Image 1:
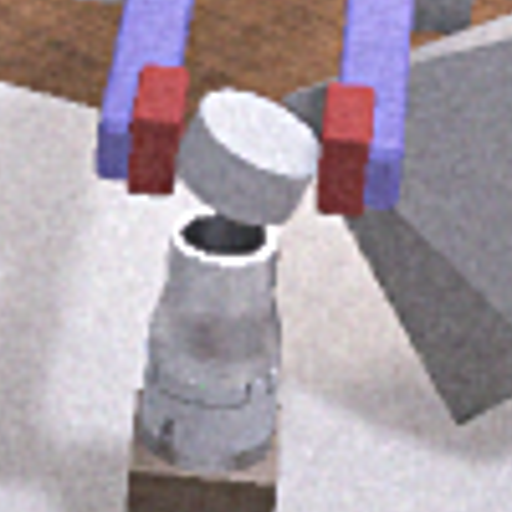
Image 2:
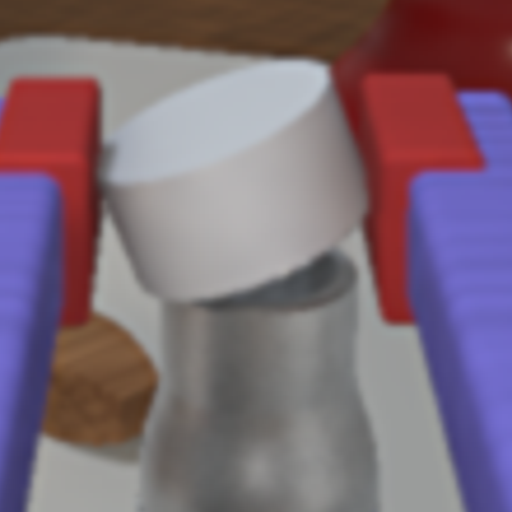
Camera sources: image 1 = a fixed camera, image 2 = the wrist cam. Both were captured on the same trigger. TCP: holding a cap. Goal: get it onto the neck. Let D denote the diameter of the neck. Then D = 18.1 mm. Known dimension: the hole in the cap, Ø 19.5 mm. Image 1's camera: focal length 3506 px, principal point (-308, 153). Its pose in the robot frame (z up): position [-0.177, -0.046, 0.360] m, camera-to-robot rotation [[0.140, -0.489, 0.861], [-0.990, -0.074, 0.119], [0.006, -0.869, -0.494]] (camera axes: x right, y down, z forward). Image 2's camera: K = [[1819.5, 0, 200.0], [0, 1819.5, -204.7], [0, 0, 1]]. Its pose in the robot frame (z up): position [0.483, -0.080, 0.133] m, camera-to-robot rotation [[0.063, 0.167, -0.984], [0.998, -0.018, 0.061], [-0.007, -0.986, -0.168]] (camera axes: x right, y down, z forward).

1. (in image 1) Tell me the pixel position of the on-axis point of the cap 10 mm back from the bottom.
(259, 138)
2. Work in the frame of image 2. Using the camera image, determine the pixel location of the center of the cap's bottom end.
(255, 234)
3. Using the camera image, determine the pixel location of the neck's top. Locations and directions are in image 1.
(224, 235)
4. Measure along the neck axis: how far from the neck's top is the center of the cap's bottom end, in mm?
6 mm
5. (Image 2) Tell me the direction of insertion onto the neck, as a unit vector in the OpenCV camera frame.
[0.01, 0.99, 0.17]
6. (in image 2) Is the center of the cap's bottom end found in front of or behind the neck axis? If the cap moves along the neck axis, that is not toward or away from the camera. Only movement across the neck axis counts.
In front
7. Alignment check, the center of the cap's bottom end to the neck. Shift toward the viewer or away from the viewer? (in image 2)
Away
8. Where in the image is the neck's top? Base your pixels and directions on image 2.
(258, 267)
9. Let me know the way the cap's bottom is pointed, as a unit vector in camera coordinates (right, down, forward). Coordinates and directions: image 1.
[-0.35, 0.77, 0.54]
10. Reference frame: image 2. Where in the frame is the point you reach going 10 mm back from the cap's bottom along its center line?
(214, 131)
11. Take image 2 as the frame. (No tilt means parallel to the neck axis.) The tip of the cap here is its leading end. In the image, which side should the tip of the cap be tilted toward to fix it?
Left
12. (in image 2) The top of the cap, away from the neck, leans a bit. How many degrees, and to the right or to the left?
21.0° to the left
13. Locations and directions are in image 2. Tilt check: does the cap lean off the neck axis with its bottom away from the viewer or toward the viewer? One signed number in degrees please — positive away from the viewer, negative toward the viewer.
-0.2
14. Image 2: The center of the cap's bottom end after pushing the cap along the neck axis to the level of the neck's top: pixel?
(256, 298)
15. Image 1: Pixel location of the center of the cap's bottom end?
(232, 184)
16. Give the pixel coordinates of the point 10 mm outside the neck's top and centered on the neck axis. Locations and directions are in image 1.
(229, 183)
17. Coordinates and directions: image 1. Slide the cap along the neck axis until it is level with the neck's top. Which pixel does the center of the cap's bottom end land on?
(229, 216)
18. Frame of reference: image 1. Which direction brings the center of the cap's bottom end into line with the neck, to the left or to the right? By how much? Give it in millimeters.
Left, 1 mm
